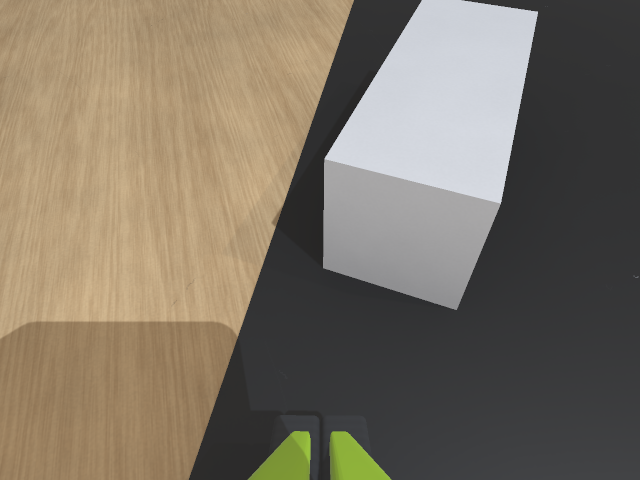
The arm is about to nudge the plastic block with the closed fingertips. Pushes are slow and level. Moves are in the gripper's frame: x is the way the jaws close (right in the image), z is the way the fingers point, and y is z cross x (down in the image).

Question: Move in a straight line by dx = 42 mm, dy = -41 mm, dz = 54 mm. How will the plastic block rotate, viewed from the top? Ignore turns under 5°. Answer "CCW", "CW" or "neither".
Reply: CCW

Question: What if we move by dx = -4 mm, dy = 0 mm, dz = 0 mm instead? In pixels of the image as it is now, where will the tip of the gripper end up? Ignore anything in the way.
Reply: (303, 450)

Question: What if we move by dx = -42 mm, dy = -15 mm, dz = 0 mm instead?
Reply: (108, 385)

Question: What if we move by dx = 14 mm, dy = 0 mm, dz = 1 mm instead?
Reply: (386, 449)

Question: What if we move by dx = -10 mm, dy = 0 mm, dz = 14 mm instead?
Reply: (278, 412)

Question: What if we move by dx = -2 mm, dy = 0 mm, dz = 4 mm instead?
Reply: (309, 441)

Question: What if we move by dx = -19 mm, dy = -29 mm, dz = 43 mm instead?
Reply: (253, 265)
